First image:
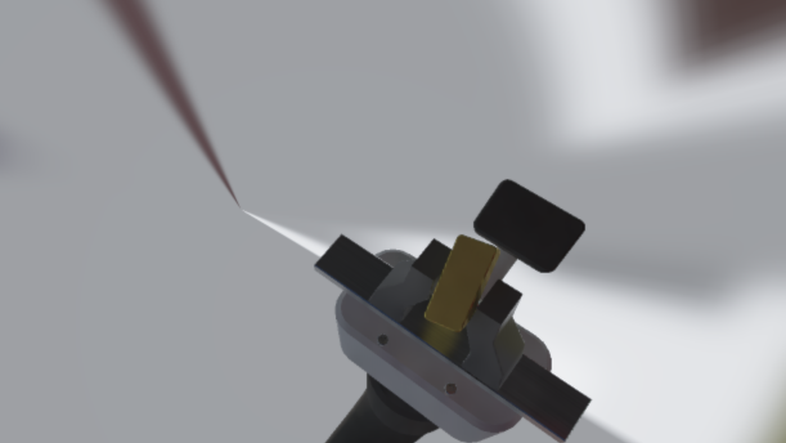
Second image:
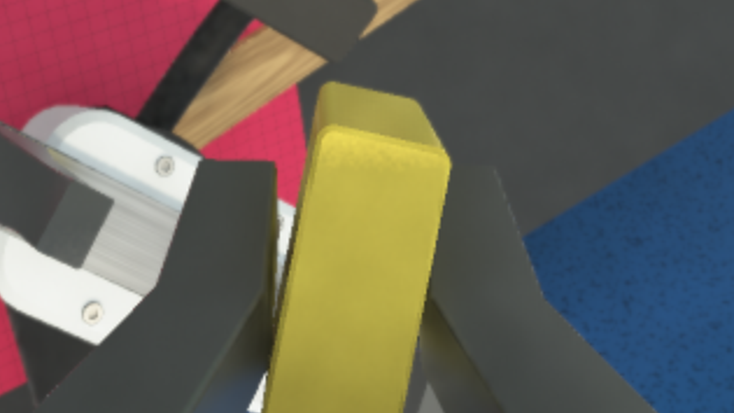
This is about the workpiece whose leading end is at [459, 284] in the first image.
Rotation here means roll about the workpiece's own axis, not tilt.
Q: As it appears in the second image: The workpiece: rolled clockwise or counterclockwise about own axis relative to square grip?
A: Clockwise

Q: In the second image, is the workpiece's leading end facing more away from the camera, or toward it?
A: Away

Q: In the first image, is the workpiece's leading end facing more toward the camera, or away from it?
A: Toward

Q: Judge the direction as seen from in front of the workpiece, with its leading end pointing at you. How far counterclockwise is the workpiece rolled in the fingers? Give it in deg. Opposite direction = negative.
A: 11
